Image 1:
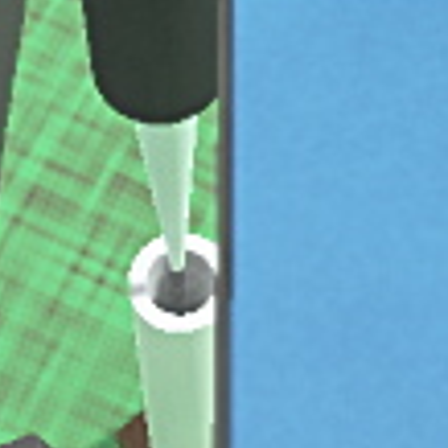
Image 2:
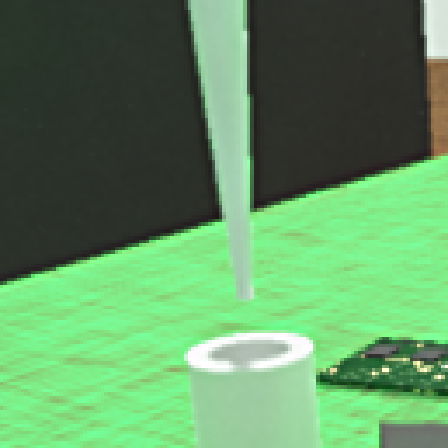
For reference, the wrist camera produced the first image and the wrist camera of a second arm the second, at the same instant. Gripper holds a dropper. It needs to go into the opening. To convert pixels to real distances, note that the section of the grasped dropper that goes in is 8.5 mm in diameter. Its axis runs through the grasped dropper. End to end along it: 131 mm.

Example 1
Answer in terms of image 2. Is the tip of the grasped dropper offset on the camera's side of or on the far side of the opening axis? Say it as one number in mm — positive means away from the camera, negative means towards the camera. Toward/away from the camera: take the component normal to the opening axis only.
-0.3

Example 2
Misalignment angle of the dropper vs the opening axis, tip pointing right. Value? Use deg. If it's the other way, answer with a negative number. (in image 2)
0
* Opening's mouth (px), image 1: [180, 281]
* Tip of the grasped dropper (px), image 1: [177, 265]
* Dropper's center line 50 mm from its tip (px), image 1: [162, 82]
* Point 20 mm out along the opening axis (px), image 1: [175, 218]
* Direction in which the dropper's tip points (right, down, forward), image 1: [0.01, 0.59, 0.80]
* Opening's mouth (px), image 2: [249, 351]
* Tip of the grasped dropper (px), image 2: [244, 298]
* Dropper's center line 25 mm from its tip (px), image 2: [222, 57]
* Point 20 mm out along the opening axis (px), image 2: [231, 165]
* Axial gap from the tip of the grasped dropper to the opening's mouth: 5.9 mm
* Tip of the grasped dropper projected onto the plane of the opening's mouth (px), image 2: [250, 351]
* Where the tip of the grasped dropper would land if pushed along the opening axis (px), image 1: [178, 282]
